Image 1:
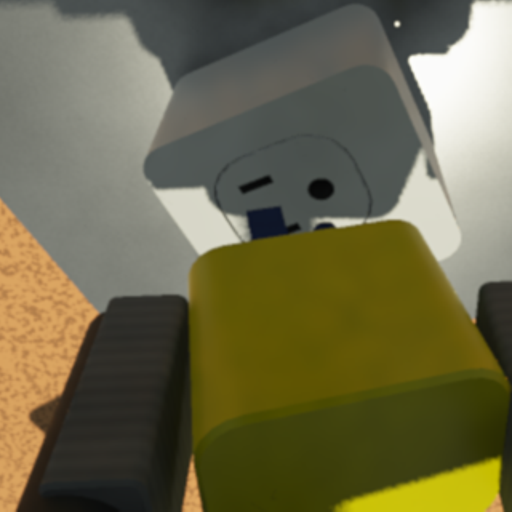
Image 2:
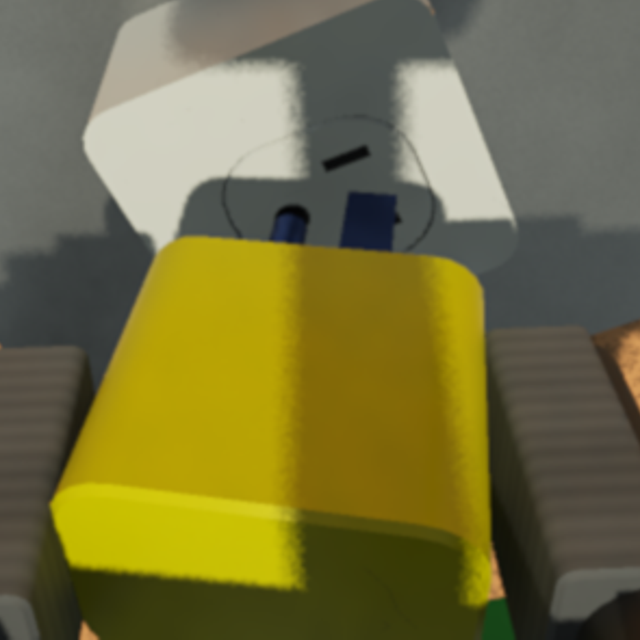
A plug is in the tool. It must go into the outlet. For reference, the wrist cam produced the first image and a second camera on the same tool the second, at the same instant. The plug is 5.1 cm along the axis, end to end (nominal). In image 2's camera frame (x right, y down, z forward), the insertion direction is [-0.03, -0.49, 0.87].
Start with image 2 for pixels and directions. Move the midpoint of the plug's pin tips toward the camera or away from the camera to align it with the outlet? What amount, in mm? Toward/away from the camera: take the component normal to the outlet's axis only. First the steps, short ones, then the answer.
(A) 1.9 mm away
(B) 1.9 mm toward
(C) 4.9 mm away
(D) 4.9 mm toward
Image 2: tip at x=333, y=229, outlet at x=329, y=204
Image 1: tip at x=293, y=235, outlet at x=293, y=199
Let g be the gap along the axis, d the offset away from image 2's camera, and s the offset to the right in image 2
s ≈ 0.1 mm
In image 2 it looks 3.4 mm out along the axis: 0.58 g + 0.82 d = 3.4
In image 1 it looks 6.6 mm out along the axis: 0.59 g - 0.8 d + 0.15 s = 6.6
Solving: g = 8.6 mm, d = -1.9 mm
Answer: A
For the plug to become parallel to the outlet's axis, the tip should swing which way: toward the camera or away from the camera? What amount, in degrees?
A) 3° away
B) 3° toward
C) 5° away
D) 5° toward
A
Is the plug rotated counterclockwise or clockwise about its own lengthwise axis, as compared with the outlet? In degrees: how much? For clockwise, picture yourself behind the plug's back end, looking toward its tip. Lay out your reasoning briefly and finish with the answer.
Across its tip, its midline runs from x=274, y=225 to x=394, y=234
Matched to the outlet, that would run from x=279, y=242 to x=390, y=216
So it's rolled about 22° clockwise
Answer: clockwise, 22°
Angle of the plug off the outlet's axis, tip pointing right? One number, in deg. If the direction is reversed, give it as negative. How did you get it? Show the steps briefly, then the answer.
Tip at x=333, y=229
50 mm back along its center line: x=267, y=592
If it were straight, that would be at x=376, y=576
The difference has a component of 110.8 px left
At about 11.4 px/mm, that's 110.8 / 11.4 = 9.7 mm
Its back end leans asin(9.7 / 50) = 11° that way, so its tip points right
Answer: +11
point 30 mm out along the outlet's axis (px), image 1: x=288, y=312
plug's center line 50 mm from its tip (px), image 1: x=360, y=471
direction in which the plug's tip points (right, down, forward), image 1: [-0.22, -0.42, 0.88]
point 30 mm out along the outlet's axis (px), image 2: x=347, y=354
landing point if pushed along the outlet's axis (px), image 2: x=329, y=193
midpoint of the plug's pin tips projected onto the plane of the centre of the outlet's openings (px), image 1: x=294, y=207
